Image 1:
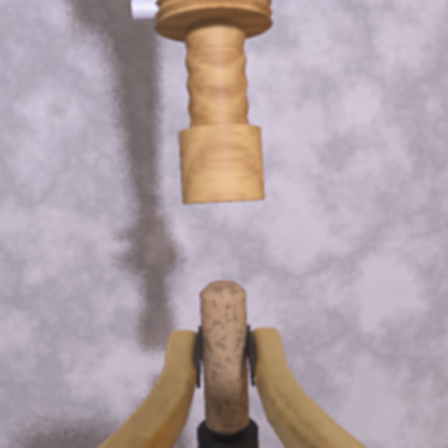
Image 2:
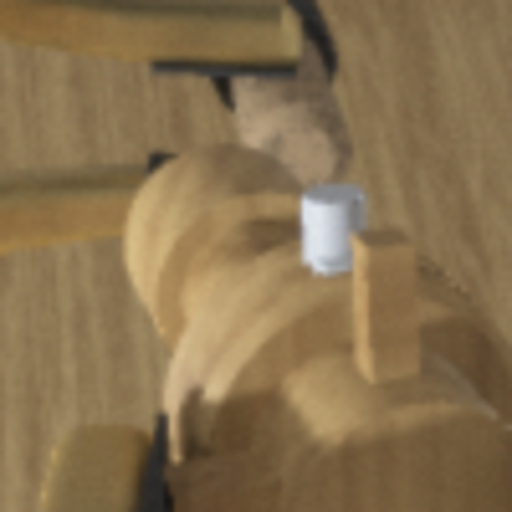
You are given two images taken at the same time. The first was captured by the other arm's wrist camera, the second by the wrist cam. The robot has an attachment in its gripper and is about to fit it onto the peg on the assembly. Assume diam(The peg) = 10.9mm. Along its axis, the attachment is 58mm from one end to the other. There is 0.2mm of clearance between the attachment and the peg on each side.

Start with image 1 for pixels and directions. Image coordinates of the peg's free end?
(222, 284)

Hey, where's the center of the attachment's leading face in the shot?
(223, 202)

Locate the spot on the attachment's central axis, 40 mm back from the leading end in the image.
(213, 10)

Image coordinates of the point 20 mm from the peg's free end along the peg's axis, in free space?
(219, 200)

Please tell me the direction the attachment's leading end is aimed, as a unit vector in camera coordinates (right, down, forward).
[0.05, 1.00, 0.03]

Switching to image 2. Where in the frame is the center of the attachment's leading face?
(218, 235)

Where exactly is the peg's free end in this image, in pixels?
(301, 158)

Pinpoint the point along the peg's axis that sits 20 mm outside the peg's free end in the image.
(321, 224)

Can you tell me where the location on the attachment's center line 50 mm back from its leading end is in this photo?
(383, 473)

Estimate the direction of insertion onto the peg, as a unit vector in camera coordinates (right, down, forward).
[-0.09, -0.25, 0.96]

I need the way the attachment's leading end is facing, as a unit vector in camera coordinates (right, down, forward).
[-0.26, -0.23, 0.94]

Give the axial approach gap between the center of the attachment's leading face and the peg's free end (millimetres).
21.1 mm

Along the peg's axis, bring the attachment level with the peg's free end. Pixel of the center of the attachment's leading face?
(208, 164)

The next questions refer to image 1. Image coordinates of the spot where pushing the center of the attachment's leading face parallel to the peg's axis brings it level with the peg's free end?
(226, 297)

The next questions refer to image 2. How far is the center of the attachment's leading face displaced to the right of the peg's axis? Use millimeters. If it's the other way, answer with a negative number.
-9.2

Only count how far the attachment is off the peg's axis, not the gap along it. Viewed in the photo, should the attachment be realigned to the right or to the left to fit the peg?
Right

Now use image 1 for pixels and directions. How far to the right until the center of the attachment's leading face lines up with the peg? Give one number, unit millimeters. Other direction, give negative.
-0.8

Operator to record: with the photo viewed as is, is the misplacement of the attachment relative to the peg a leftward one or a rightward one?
Rightward
